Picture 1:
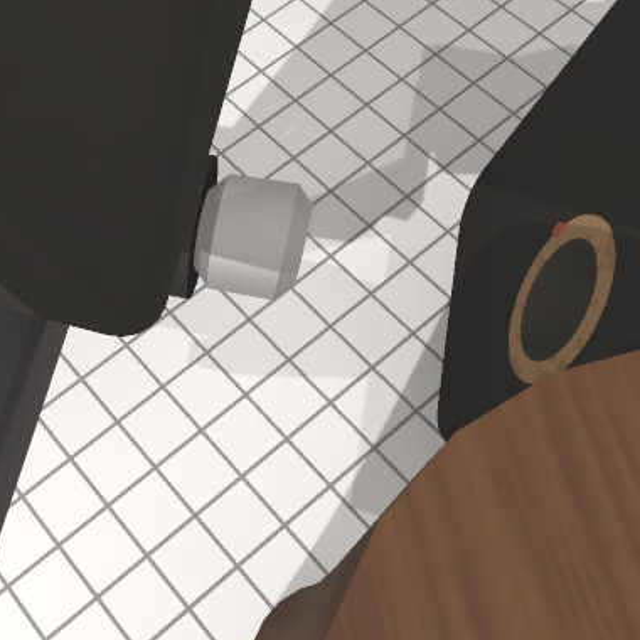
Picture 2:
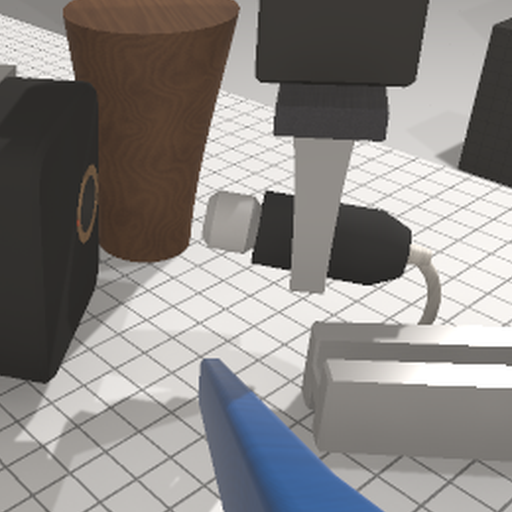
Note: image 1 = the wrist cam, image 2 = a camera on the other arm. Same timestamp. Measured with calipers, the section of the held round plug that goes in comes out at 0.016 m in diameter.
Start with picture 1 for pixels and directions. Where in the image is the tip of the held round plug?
(302, 246)
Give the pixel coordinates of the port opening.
(555, 300)
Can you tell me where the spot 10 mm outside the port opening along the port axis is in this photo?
(476, 283)
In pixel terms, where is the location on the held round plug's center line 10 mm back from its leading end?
(230, 234)
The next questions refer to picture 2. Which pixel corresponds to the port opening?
(88, 203)
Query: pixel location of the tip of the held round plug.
(205, 217)
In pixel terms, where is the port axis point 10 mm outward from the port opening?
(122, 207)
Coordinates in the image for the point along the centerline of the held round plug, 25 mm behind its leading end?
(300, 234)
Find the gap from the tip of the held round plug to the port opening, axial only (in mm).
33.1
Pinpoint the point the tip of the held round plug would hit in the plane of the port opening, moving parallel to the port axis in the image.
(88, 204)
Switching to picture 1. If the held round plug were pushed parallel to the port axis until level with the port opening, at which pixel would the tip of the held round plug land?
(555, 300)
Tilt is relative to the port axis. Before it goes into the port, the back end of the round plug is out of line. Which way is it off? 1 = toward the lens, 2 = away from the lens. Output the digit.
2
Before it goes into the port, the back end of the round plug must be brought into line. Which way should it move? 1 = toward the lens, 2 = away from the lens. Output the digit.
1
